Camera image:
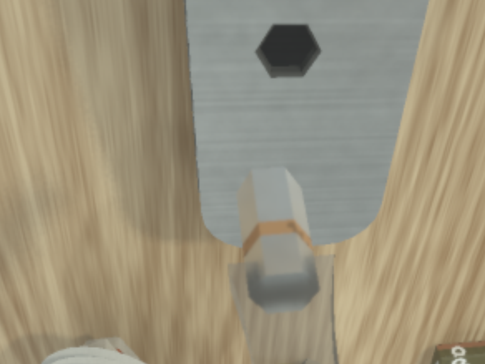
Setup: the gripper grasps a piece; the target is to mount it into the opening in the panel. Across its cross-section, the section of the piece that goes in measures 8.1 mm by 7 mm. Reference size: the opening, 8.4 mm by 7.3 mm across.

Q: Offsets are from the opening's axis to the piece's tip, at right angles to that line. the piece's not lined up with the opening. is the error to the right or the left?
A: to the left
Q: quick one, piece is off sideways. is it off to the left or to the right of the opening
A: to the left
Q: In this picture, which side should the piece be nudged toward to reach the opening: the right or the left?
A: It should be nudged toward the right.
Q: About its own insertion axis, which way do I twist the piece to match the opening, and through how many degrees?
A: Clockwise, through 3 degrees.
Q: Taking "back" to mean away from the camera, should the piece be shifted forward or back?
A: forward
